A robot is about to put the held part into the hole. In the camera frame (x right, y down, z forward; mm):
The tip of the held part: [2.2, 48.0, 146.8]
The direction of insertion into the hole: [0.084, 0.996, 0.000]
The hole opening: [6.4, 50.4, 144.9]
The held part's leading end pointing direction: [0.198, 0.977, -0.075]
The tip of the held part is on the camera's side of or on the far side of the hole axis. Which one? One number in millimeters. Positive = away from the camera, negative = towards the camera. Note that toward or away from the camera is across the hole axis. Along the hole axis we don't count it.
1.8

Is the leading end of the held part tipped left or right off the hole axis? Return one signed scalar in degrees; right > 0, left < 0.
6.6

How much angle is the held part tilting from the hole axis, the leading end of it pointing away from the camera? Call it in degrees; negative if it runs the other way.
-4.4

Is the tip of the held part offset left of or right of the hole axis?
left
